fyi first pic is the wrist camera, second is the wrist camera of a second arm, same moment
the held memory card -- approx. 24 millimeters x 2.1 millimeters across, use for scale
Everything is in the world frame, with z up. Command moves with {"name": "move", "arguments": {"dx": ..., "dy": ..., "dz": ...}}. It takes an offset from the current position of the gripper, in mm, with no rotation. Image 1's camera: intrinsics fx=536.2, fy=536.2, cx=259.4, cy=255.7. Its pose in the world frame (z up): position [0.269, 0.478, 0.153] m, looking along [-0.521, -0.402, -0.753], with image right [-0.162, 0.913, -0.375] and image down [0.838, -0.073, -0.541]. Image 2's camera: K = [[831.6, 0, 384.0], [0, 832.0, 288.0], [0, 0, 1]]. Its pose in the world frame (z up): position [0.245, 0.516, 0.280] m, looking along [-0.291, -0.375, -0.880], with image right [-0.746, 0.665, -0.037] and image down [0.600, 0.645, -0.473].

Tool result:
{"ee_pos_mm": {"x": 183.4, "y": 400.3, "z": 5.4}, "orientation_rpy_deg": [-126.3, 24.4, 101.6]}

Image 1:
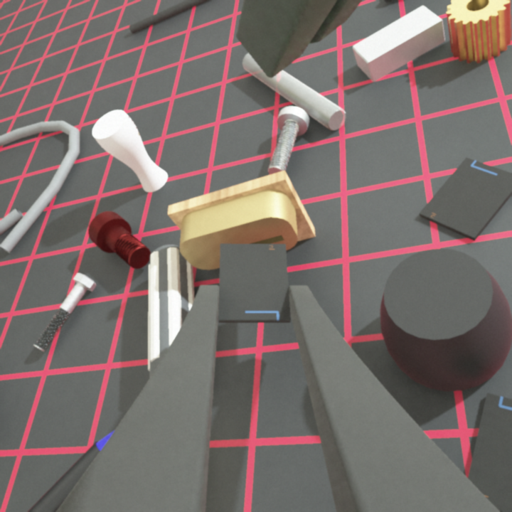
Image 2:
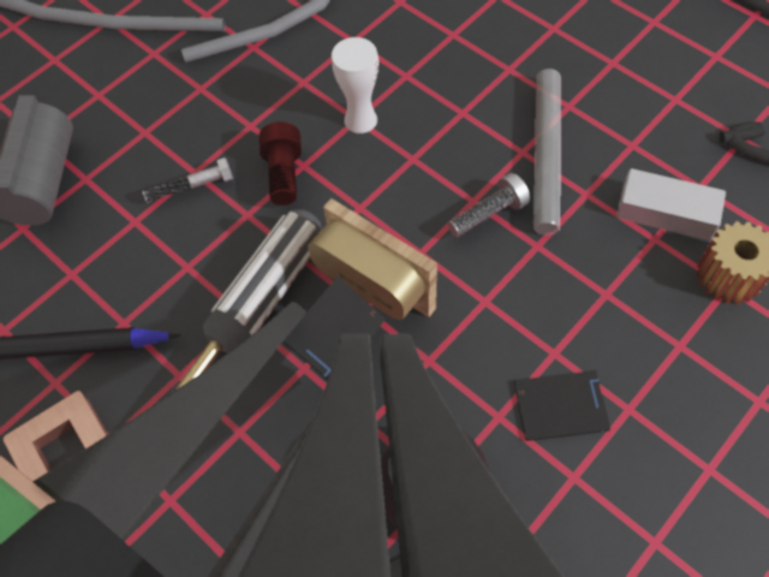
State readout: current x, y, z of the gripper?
{"x": 183.4, "y": 400.3, "z": 5.4}
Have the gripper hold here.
{"name": "move", "arguments": {"dx": 0.0, "dy": 0.0, "dz": 0.0}}
